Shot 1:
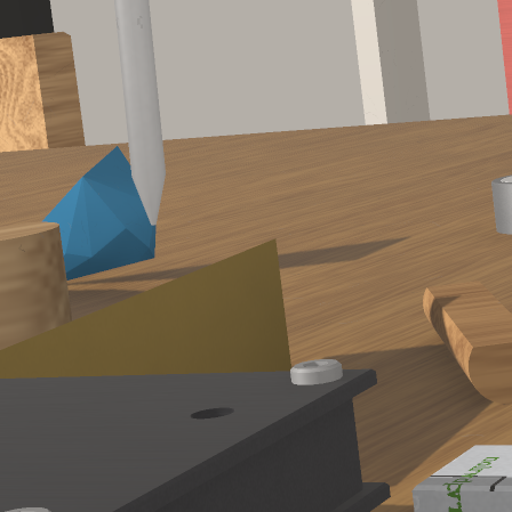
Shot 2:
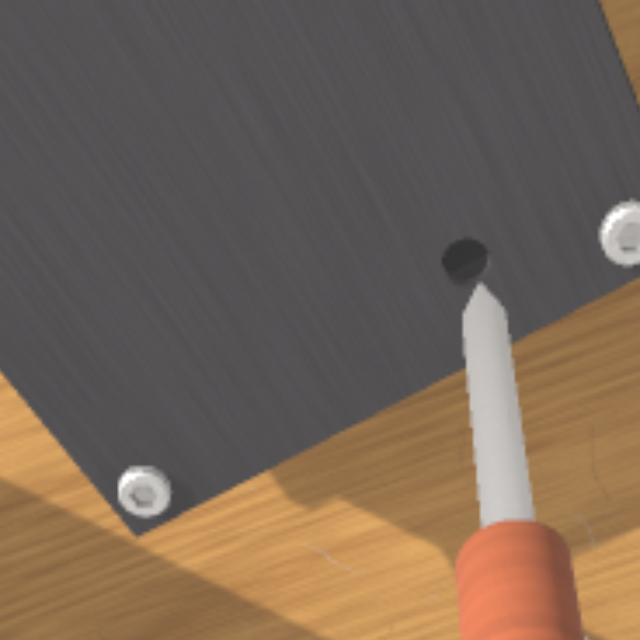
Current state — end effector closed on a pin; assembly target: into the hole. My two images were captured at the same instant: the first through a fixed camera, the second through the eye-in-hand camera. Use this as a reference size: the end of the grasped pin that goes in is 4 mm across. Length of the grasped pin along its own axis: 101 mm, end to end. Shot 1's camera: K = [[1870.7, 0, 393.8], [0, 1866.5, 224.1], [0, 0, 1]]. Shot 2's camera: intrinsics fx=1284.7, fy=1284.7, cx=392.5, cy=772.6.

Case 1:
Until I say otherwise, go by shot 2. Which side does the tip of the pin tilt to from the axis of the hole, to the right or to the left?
Right

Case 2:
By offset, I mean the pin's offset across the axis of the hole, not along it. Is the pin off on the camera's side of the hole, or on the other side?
the camera's side

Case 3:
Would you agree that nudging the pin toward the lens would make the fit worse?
Yes

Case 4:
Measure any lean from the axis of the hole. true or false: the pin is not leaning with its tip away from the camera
true

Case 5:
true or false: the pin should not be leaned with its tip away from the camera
false
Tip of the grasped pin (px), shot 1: x=153, y=224
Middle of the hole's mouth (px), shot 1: x=212, y=413
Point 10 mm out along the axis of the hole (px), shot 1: x=201, y=329
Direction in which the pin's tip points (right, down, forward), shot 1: [0.07, 0.98, 0.20]
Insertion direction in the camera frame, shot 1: [0.11, 0.99, 0.12]
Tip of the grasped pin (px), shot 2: x=480, y=285
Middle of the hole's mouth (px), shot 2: x=465, y=263
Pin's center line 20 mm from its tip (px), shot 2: x=494, y=407
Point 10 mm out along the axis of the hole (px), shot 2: x=472, y=302
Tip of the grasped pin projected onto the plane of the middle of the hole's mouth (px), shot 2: x=463, y=197
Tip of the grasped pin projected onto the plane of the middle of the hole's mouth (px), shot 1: x=177, y=408

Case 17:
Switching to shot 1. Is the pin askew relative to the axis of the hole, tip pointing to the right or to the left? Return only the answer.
Left
